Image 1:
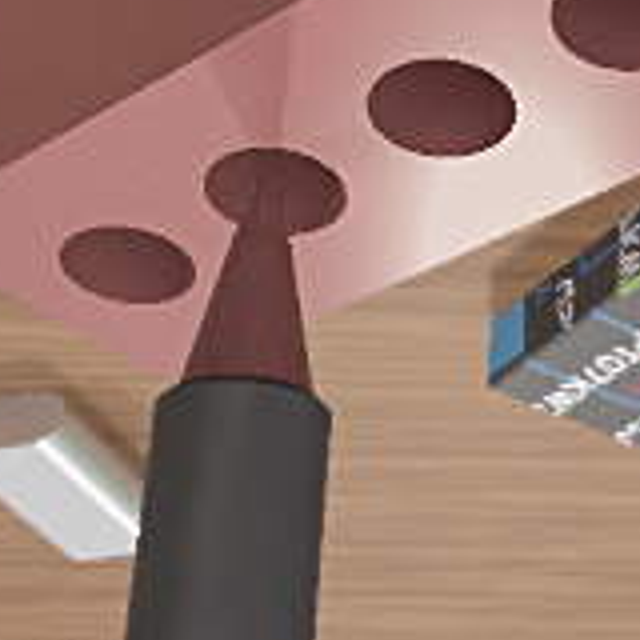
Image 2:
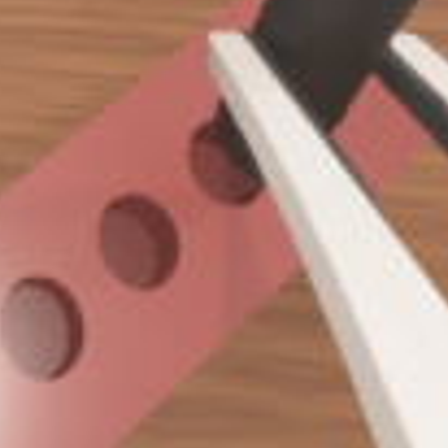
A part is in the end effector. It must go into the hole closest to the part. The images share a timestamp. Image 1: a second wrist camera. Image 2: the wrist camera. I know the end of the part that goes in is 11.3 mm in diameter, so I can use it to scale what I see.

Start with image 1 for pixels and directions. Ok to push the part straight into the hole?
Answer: Not yet. Tilt the part's back end 2° to the left and 12° toward the viewer, pivoting on its tip. Move the part 0.0008 m to the right and 0.0037 m away from the viewer. Then slide it straight in.
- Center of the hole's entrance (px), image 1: [275, 192]
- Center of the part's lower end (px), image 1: [268, 179]
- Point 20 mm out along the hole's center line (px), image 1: [248, 381]
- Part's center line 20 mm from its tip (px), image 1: [246, 394]
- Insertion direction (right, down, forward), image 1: [-0.02, -0.80, 0.60]
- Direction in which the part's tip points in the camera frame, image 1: [-0.01, -0.90, 0.43]
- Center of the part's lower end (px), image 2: [233, 187]
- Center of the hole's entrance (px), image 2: [227, 161]
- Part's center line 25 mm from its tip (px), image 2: [270, 121]
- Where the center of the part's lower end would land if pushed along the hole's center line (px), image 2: [231, 189]
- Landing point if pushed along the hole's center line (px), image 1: [270, 165]
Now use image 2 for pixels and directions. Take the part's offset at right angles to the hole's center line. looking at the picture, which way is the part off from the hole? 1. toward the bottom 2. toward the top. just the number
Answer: 1
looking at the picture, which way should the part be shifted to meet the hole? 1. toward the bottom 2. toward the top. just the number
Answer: 2
